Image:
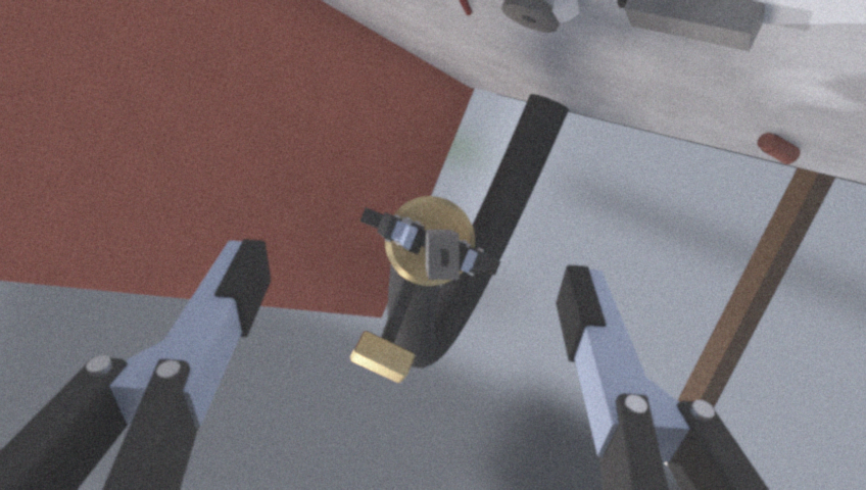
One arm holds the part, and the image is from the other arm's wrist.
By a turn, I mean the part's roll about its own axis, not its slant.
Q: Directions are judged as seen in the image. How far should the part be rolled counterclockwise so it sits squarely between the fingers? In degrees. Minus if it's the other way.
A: -22

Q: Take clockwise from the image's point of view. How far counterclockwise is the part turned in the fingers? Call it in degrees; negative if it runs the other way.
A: 22

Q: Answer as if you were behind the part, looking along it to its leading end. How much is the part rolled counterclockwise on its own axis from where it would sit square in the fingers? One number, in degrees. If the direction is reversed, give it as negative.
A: -22

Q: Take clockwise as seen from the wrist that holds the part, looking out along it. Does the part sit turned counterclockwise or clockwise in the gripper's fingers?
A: Clockwise
